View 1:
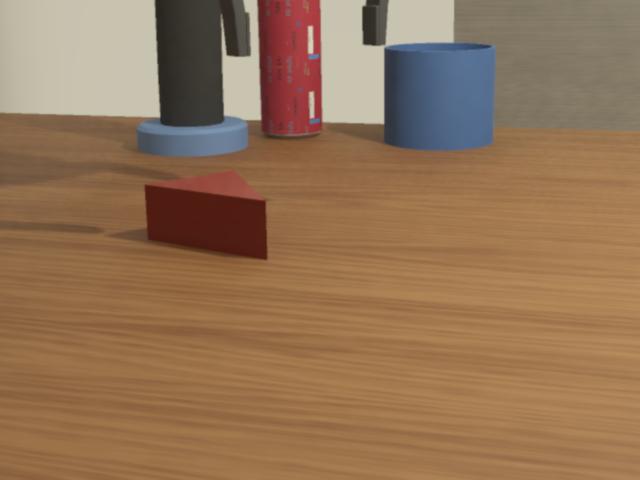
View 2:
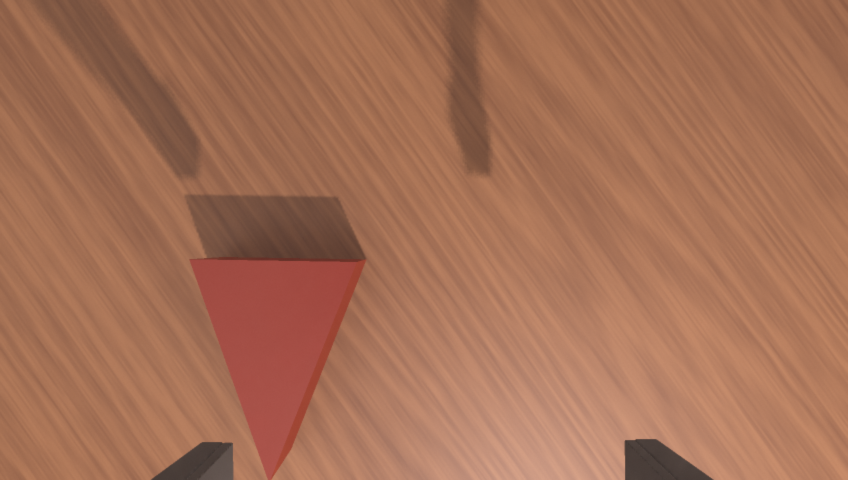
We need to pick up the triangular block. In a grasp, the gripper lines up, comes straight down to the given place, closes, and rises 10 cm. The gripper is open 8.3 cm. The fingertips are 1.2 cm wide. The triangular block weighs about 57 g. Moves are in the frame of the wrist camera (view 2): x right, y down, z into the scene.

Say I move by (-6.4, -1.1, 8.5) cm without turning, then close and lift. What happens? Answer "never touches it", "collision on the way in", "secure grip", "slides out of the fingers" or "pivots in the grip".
secure grip

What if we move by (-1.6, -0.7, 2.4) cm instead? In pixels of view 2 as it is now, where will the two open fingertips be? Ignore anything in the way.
(204, 405) and (528, 403)

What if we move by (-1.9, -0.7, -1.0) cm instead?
(118, 455) and (545, 452)

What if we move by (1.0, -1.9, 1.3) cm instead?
(293, 365) and (644, 362)
